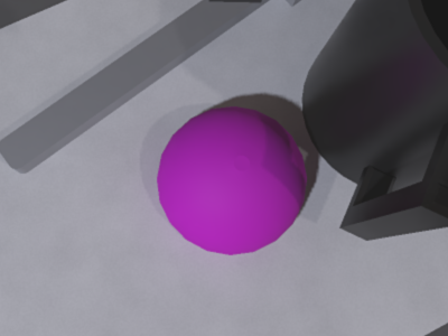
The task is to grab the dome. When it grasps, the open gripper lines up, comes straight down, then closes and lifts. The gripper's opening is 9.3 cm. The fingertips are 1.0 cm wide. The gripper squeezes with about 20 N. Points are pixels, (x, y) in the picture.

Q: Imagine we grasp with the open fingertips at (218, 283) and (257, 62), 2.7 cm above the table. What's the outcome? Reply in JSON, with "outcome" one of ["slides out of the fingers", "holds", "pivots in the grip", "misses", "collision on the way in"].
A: {"outcome": "slides out of the fingers"}
